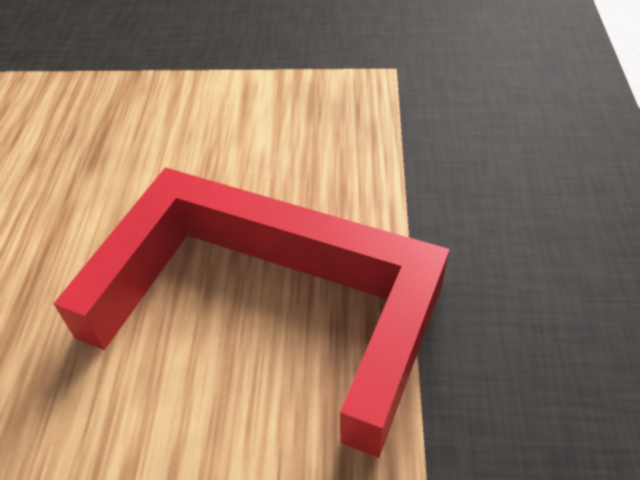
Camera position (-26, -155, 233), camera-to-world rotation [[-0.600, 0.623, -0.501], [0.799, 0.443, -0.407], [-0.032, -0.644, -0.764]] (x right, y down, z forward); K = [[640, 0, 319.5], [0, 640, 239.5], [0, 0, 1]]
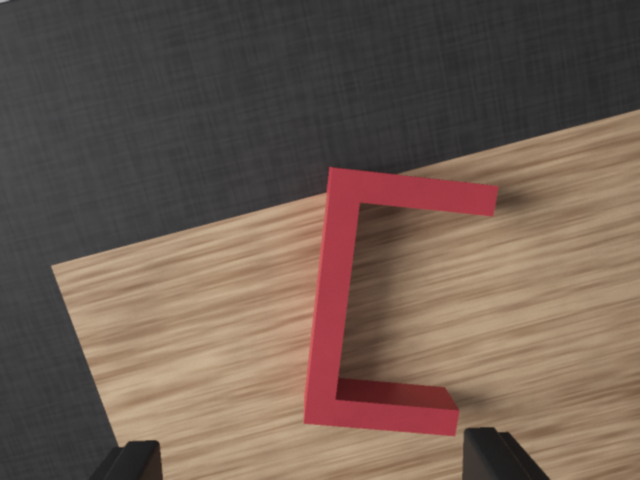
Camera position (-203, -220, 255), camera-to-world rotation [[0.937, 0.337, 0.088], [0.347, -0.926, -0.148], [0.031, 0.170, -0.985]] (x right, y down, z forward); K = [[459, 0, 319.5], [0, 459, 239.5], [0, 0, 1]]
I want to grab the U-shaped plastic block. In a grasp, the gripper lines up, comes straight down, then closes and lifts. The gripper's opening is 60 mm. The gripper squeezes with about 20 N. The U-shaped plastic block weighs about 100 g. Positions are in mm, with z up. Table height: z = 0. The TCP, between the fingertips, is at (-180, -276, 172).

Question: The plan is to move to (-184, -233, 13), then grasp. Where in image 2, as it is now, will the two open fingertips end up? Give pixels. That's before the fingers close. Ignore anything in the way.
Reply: (272, 199) and (386, 196)

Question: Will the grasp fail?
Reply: Yes

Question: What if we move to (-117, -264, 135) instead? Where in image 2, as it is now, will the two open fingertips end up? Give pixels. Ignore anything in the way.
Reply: (430, 414) and (635, 407)

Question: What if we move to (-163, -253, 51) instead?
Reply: (297, 261) and (428, 258)

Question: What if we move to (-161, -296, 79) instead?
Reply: (263, 375) and (409, 370)

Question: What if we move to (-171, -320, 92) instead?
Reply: (215, 438) and (370, 432)

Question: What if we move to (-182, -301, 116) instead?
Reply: (186, 422) and (370, 415)

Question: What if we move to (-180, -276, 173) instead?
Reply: (161, 474) and (463, 462)
